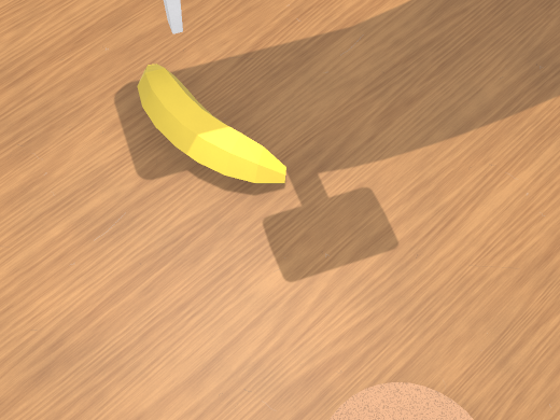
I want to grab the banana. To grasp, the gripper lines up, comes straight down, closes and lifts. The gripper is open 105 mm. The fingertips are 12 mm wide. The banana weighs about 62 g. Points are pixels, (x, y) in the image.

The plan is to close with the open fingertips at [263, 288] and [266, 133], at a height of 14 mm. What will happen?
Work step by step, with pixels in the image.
Way in: clear.
The fingers overlap it by 10 mm from their tips.
They only catch its edge, so the first finger pushes it aside.
Answer: A finger catches its edge, and pushes it aside.
